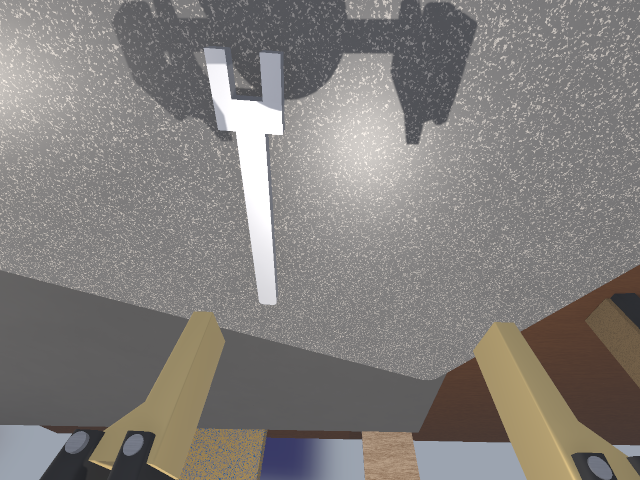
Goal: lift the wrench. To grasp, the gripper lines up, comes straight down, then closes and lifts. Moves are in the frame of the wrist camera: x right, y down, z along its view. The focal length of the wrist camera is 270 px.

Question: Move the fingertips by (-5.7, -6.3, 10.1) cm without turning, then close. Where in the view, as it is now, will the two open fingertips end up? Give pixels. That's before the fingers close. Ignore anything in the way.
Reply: (195, 205) and (330, 208)

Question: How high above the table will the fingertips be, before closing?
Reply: 0.3 cm

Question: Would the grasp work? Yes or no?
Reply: Yes

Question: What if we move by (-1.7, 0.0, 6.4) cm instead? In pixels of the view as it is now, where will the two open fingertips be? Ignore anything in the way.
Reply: (230, 295) and (395, 301)

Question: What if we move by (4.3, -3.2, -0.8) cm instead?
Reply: (326, 251) and (614, 259)

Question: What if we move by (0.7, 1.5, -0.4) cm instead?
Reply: (232, 369) and (505, 380)

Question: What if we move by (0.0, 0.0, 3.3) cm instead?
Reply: (242, 307) and (444, 314)

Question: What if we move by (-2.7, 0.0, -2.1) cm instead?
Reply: (114, 348) and (438, 361)

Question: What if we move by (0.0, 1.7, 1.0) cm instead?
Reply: (227, 358) and (469, 368)

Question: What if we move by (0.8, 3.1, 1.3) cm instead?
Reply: (246, 386) and (482, 396)

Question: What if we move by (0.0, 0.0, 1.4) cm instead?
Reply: (230, 318) and (464, 326)
